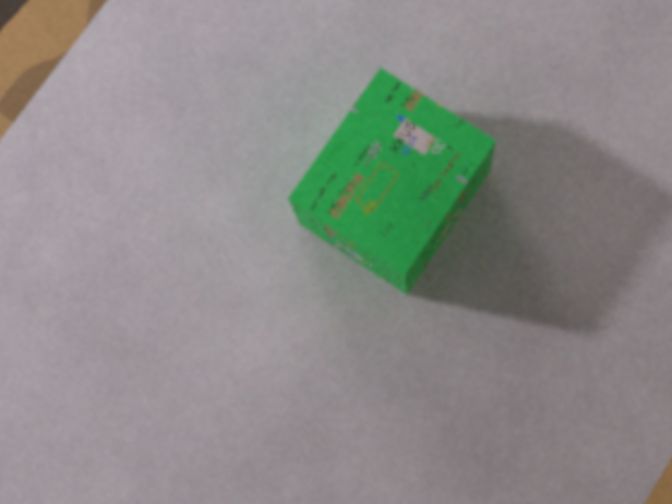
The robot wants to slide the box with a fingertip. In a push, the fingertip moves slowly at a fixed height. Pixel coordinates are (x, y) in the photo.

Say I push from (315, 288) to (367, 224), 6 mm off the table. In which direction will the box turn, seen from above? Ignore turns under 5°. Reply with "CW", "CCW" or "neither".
neither

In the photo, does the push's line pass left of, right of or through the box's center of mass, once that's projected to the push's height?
Through it
